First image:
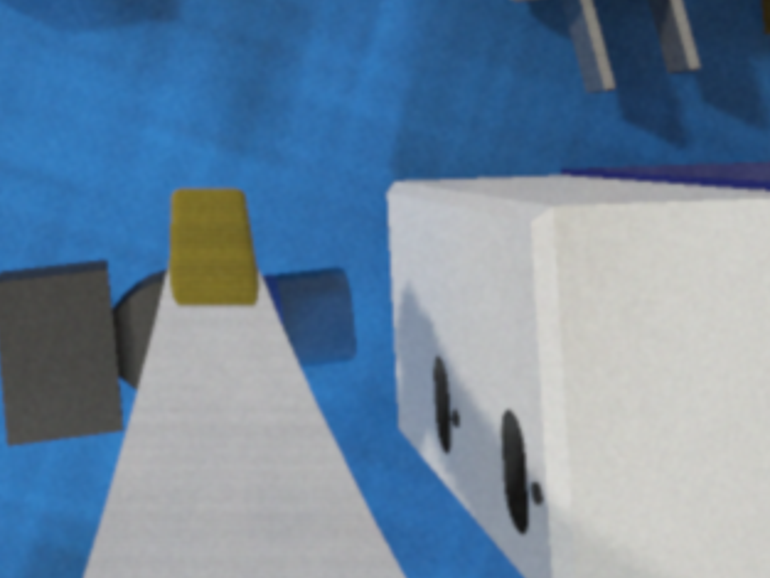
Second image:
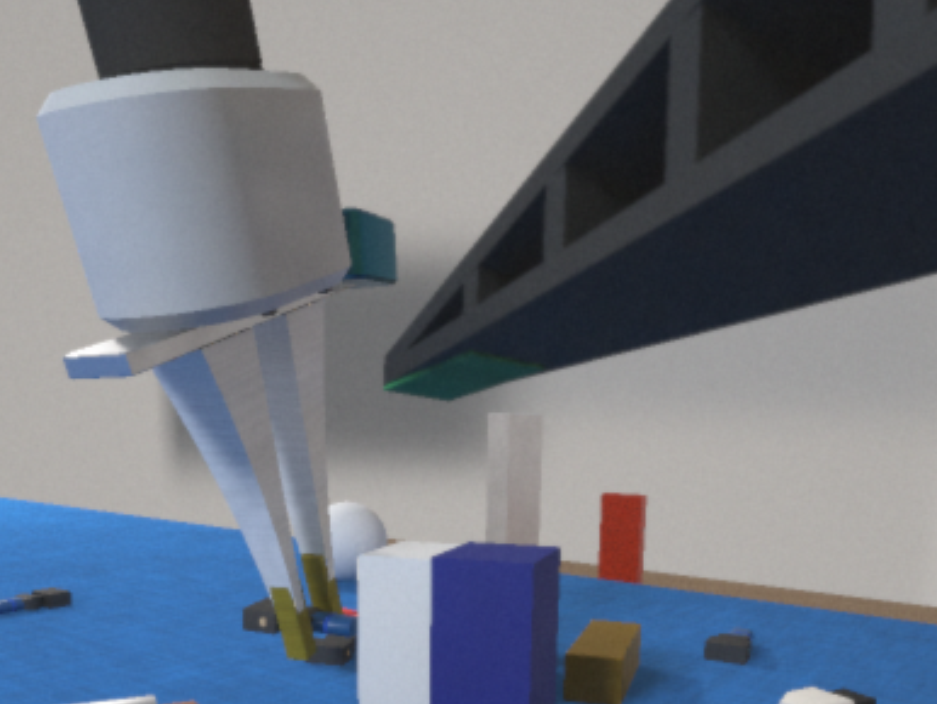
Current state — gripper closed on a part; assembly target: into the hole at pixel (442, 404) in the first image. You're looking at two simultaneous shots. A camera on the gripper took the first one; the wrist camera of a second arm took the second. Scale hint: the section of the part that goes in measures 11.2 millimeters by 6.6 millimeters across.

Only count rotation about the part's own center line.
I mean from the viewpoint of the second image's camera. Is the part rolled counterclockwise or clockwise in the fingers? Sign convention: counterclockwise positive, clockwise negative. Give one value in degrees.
-16.7

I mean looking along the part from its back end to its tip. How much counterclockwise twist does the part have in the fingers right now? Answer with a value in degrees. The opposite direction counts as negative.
16.7

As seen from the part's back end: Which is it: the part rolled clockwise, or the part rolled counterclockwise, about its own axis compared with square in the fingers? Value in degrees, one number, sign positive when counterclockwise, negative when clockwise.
16.7
